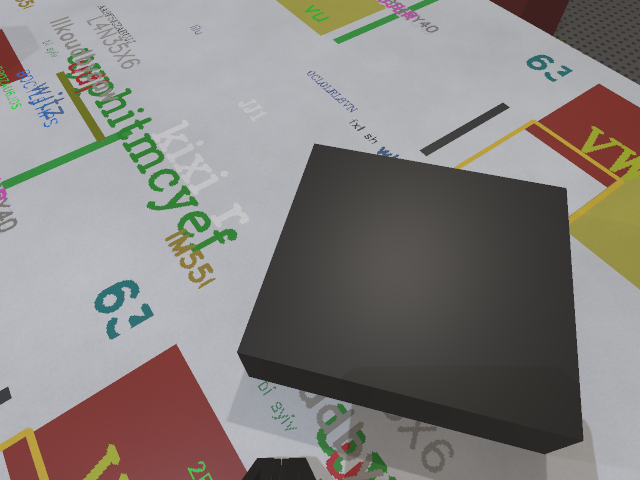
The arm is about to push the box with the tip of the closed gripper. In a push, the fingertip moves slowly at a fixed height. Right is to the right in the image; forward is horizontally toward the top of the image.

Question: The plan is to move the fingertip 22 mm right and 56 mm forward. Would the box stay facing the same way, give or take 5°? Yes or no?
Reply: No
